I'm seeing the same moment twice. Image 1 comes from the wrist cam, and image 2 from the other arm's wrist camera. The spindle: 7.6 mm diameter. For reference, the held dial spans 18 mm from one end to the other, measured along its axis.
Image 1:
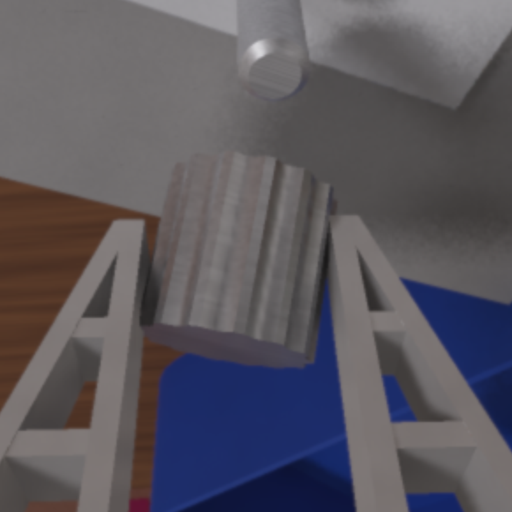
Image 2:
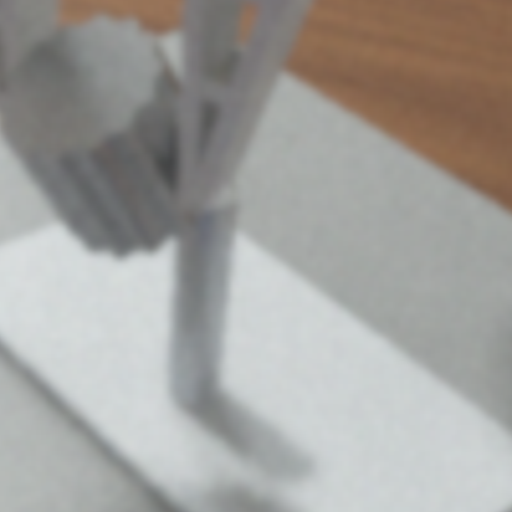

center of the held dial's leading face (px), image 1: [253, 190]
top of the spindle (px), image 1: [274, 76]
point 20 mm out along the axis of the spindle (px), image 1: [287, 207]
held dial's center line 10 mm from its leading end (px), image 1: [237, 275]
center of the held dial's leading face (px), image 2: [141, 191]
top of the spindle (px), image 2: [208, 183]
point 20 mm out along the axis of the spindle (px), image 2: [219, 30]
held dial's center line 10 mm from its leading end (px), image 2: [107, 134]
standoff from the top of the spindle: 4.5 mm
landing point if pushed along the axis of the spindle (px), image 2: [140, 224]
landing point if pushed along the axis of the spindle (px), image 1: [252, 164]
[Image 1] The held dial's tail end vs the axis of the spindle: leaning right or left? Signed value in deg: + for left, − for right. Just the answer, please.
13
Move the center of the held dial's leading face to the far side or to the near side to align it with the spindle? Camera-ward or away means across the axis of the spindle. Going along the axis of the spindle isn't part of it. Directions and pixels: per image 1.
near side
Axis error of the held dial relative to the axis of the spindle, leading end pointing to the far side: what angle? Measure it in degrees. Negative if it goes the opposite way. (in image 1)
-25
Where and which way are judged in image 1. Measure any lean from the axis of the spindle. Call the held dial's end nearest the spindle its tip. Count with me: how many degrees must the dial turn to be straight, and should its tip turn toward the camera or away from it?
25 degrees, away from the camera.
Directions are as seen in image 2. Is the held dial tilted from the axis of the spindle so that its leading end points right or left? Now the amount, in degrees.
22 deg right
